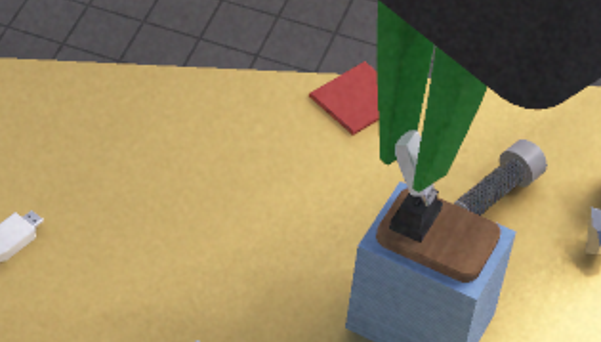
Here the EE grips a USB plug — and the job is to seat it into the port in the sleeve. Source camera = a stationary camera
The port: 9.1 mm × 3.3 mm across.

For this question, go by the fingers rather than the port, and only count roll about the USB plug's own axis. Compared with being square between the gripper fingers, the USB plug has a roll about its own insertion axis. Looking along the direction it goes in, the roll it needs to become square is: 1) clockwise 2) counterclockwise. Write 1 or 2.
1

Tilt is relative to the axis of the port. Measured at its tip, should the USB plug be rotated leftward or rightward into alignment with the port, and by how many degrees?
Leftward, 26.9°

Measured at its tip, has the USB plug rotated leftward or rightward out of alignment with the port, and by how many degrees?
Rightward, 26.9°

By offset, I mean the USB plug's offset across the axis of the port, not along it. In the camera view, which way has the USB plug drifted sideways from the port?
To the right

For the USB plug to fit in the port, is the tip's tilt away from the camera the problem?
No
